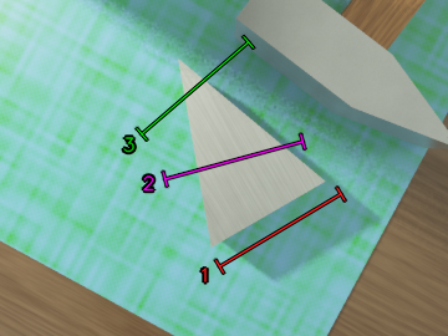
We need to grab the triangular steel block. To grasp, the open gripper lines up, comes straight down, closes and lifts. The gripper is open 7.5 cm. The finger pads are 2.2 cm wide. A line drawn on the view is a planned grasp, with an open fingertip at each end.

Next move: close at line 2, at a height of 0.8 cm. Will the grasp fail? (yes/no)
no
